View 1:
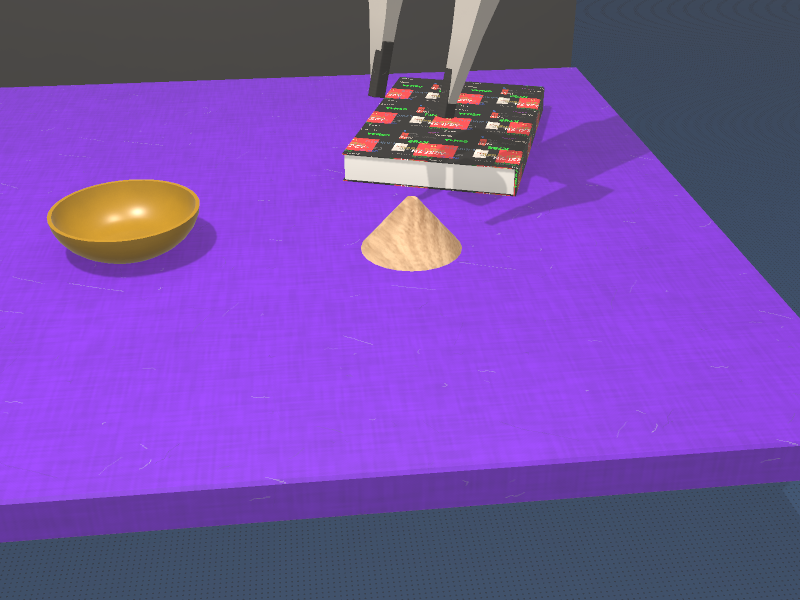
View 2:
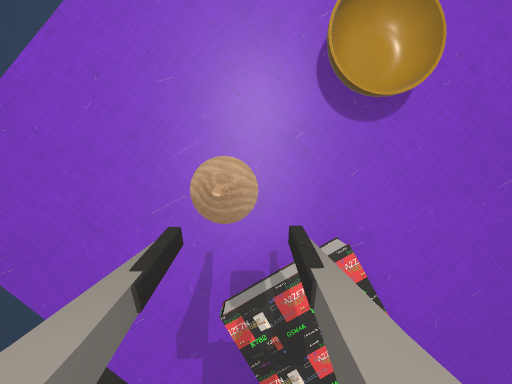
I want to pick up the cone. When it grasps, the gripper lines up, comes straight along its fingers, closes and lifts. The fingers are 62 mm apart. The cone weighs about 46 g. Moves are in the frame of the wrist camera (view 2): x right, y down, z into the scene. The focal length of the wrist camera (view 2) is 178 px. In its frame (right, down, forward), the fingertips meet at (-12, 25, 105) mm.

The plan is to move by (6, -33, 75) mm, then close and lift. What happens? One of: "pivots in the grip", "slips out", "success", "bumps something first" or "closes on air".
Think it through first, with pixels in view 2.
Open fingertips: (219, 184) and (280, 184)
Their height above the table: 27 mm
Way in: a finger hits the cone at (213, 195).
Answer: bumps something first
